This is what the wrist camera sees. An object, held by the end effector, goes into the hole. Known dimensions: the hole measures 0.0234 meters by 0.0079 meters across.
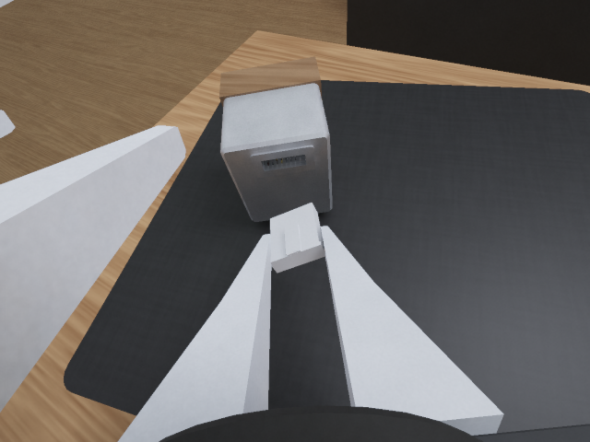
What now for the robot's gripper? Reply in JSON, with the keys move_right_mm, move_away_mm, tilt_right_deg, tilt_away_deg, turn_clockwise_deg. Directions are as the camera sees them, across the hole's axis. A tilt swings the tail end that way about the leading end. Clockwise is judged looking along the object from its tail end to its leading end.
{"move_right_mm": -2.3, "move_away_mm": -9.1, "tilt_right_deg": 0, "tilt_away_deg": 15, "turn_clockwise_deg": 16}
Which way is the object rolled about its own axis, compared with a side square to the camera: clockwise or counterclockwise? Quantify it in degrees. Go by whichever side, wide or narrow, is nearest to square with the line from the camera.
Counterclockwise, 20 degrees
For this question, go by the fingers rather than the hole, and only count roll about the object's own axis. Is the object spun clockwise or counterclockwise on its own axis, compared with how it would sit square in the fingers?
Counterclockwise
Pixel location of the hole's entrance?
(284, 163)
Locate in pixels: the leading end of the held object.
(293, 215)
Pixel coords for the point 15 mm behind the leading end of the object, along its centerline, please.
(295, 236)
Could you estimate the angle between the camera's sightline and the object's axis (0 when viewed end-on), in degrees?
41 degrees
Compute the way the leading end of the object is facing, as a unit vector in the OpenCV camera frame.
[-0.07, -0.67, 0.74]
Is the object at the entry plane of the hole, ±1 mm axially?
No
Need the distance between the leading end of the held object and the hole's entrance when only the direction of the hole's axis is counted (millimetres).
27.9 mm
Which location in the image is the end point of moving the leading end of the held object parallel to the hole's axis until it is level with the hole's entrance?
(289, 174)
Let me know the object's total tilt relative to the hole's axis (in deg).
15 degrees
